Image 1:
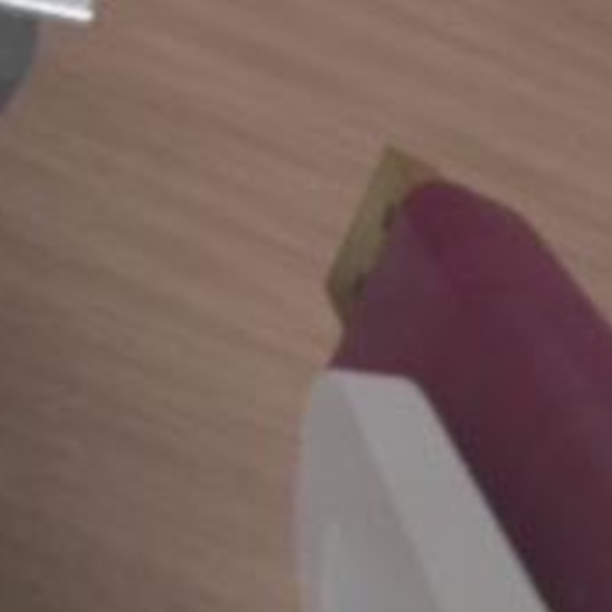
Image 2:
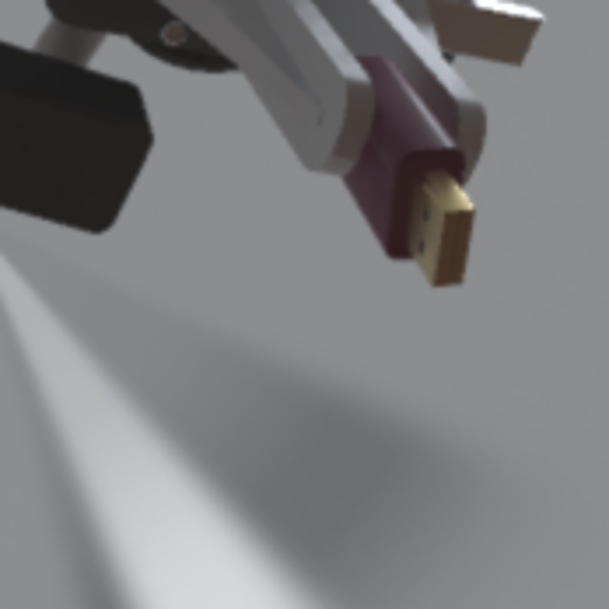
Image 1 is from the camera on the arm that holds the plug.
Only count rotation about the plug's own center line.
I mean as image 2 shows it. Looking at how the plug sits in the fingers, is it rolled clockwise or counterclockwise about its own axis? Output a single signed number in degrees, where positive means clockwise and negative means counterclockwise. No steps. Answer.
-18.2
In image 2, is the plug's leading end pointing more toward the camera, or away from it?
Toward
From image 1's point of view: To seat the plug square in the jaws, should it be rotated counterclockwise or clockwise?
Counterclockwise
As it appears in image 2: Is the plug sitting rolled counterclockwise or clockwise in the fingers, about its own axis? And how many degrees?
Counterclockwise, 18.2°
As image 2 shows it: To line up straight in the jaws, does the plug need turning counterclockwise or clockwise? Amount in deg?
Clockwise, 18.2°
